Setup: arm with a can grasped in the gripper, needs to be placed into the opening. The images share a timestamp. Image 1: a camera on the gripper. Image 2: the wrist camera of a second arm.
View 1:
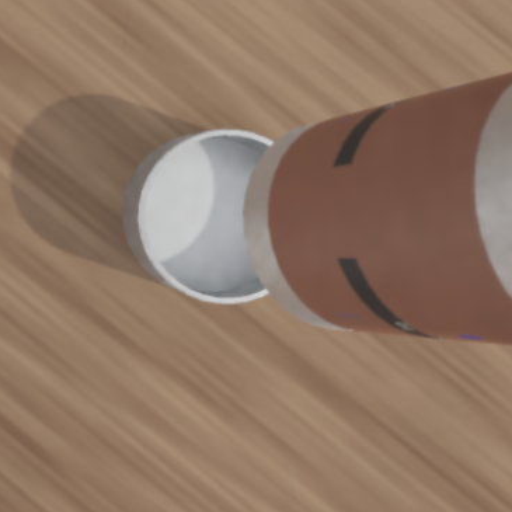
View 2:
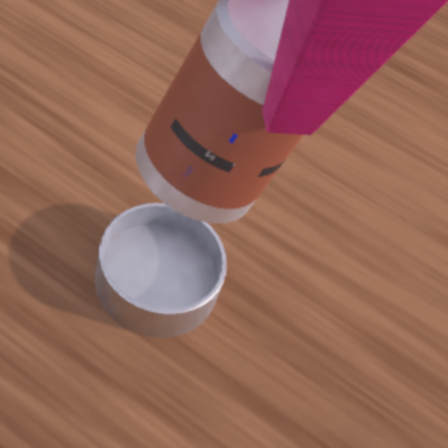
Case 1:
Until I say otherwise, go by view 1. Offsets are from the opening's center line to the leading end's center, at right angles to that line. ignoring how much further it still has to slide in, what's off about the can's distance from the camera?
it's too far
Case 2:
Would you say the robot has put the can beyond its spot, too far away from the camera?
Yes
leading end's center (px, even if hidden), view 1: [323, 225]
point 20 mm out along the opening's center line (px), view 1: [263, 220]
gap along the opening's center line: 0.0411 m
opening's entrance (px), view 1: [227, 216]
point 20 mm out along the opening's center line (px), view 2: [173, 219]
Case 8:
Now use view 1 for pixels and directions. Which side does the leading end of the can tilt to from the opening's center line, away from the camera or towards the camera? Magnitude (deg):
16° towards
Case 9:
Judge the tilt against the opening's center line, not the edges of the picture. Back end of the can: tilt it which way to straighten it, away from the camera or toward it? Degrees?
Toward the camera, 16°
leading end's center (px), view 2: [191, 177]
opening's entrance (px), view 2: [163, 254]
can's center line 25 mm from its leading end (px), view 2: [231, 116]
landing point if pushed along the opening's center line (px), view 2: [169, 254]
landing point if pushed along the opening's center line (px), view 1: [235, 216]
